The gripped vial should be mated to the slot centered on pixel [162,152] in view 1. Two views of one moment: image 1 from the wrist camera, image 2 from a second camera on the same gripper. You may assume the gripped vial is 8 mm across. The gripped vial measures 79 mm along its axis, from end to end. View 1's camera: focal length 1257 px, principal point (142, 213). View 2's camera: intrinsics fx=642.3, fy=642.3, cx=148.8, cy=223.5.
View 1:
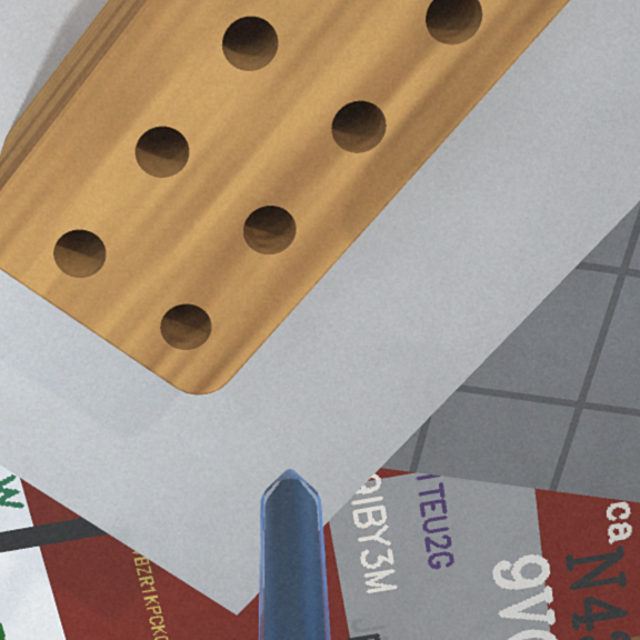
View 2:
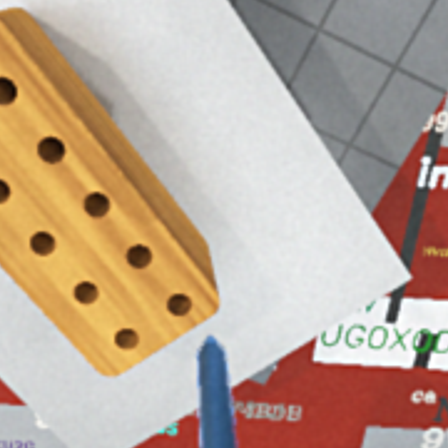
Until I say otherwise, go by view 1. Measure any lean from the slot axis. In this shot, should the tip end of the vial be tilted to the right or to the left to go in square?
It should be tilted to the left.

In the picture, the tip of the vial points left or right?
right

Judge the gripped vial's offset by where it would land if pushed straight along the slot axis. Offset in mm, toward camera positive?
-35 mm

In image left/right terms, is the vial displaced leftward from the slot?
No

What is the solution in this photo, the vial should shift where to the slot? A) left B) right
A

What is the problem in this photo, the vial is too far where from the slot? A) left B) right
B

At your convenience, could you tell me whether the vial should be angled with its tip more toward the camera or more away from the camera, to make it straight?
Toward

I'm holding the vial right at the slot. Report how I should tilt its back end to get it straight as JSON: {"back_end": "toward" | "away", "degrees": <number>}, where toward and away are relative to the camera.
{"back_end": "away", "degrees": 2}
